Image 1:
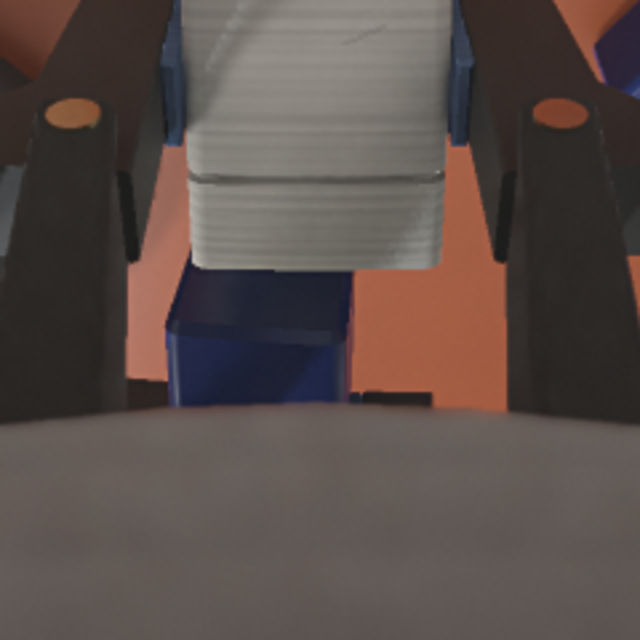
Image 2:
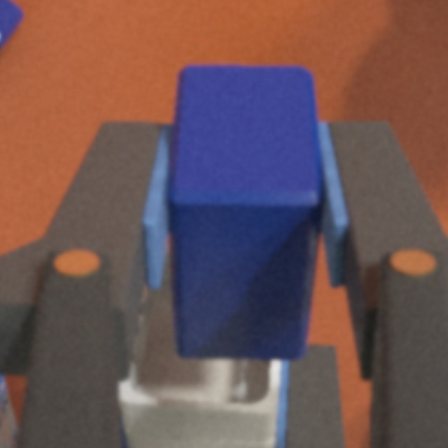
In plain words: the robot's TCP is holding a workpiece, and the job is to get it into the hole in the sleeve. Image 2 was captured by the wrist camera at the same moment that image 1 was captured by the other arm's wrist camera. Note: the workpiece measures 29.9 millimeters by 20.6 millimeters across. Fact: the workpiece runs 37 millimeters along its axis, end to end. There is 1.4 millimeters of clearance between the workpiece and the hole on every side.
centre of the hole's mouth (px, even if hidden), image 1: [316, 192]
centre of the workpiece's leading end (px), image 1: [268, 262]
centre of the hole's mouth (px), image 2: [207, 322]
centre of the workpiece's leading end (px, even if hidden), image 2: [240, 292]
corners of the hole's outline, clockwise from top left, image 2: [154, 249], [278, 257], [268, 405], [126, 394]
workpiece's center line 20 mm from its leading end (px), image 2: [243, 208]
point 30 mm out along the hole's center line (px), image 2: [202, 205]
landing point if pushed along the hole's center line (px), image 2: [240, 326]
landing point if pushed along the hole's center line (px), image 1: [266, 193]

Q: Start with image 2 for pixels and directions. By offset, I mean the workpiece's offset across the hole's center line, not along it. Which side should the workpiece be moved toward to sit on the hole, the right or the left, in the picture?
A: left

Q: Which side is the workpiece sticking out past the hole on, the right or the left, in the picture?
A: right

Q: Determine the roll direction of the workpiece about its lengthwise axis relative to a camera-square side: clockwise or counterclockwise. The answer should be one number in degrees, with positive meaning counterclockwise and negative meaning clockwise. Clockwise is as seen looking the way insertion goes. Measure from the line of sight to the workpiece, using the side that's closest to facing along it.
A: 1.2

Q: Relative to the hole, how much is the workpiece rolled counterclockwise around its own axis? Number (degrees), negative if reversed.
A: 4.2

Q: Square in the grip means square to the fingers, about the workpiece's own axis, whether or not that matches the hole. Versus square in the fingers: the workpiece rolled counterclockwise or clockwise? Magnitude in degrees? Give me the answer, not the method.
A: 0.0°

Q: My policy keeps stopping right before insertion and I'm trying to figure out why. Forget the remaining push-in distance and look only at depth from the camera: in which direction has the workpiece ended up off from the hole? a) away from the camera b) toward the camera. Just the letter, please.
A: b

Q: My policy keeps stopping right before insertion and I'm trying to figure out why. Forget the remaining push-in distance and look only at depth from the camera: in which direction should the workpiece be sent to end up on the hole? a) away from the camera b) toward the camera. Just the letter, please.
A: a
